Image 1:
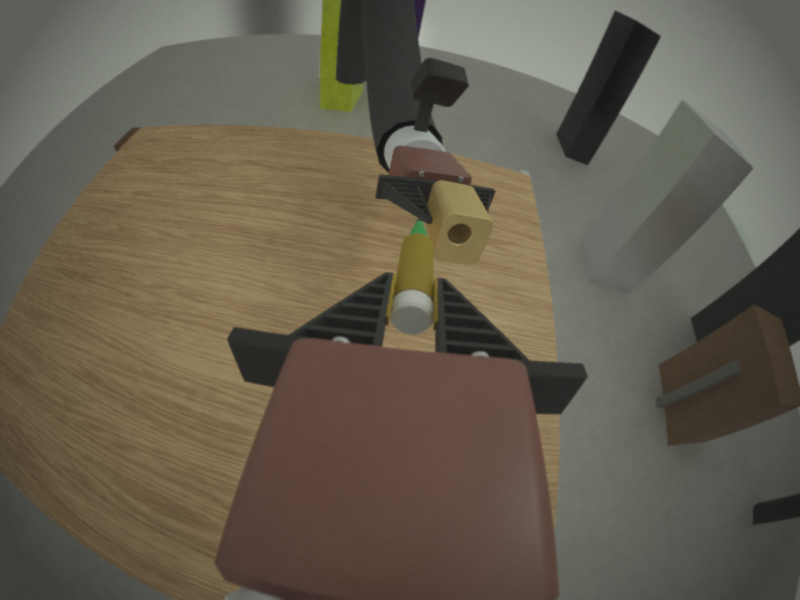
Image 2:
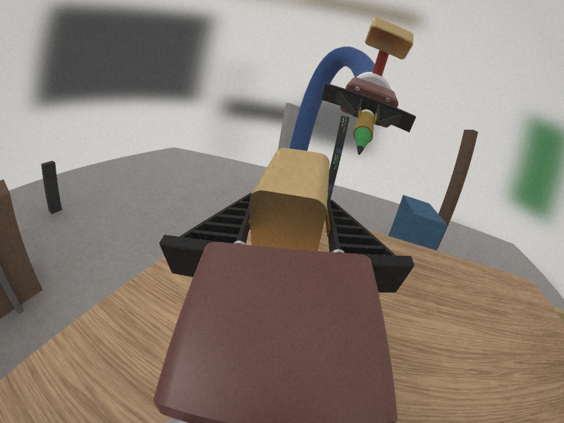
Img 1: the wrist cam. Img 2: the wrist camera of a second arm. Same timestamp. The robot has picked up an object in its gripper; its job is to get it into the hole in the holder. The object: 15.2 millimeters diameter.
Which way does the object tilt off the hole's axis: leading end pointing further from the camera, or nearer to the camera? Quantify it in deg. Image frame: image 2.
3° further
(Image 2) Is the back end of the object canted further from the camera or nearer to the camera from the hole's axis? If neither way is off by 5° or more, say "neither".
neither
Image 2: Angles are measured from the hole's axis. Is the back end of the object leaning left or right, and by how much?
Right, 10°
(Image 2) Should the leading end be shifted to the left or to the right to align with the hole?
left
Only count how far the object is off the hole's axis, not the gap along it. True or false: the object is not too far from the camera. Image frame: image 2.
True
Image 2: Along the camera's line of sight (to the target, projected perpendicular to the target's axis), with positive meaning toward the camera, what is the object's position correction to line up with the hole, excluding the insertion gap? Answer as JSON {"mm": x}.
{"mm": -9}
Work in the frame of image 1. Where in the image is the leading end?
(419, 218)
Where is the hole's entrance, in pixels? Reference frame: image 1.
(459, 234)
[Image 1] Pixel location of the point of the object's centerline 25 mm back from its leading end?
(418, 238)
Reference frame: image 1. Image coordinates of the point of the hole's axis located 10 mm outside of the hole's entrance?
(463, 243)
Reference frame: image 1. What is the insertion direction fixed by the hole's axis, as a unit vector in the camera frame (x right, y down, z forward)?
[-0.07, -0.70, 0.71]
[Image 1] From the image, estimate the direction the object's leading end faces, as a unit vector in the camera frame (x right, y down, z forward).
[0.08, -0.62, 0.78]
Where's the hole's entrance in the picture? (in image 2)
(306, 172)
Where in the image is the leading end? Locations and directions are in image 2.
(359, 153)
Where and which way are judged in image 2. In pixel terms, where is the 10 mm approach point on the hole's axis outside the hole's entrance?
(308, 165)
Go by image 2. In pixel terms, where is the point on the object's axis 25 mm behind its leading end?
(362, 139)
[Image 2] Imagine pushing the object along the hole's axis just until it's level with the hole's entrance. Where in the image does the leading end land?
(360, 161)
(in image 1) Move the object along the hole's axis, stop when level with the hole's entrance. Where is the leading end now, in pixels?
(417, 208)
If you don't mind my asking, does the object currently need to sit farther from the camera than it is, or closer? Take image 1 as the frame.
farther
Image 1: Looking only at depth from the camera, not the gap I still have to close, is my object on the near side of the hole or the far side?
It's on the near side.
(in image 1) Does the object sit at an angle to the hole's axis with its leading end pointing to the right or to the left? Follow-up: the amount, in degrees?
6° right
